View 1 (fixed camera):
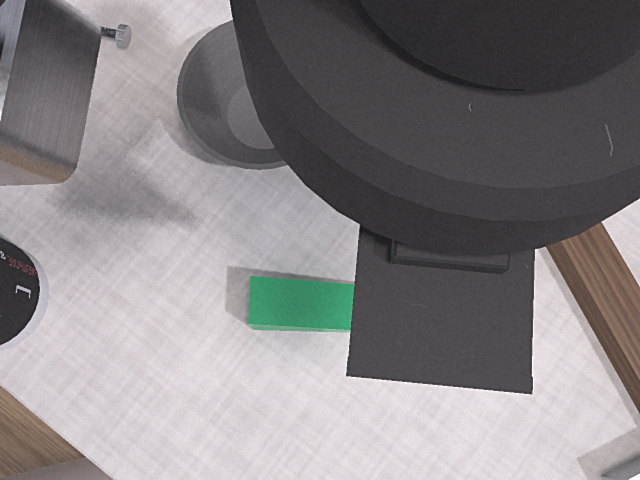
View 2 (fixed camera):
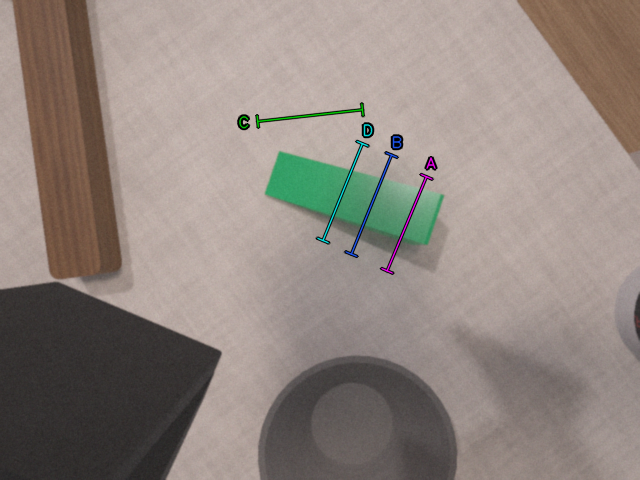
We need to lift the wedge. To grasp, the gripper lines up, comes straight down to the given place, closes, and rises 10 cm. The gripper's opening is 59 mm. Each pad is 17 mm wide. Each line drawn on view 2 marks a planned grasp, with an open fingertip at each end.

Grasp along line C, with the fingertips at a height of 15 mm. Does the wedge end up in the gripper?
No
